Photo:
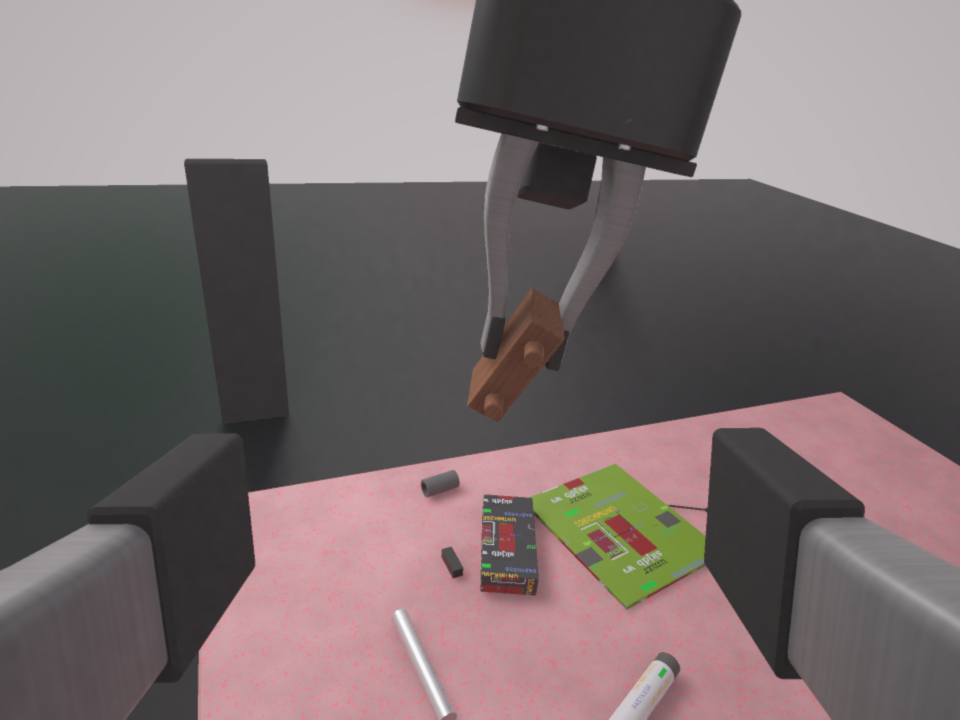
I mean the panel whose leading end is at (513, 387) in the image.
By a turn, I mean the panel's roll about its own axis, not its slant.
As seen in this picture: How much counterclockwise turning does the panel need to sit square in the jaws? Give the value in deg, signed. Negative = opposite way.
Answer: 18
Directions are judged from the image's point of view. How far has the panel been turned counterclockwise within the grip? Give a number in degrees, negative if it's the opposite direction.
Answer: -18
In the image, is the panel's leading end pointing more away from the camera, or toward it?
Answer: Toward
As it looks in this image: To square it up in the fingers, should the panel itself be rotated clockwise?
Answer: No
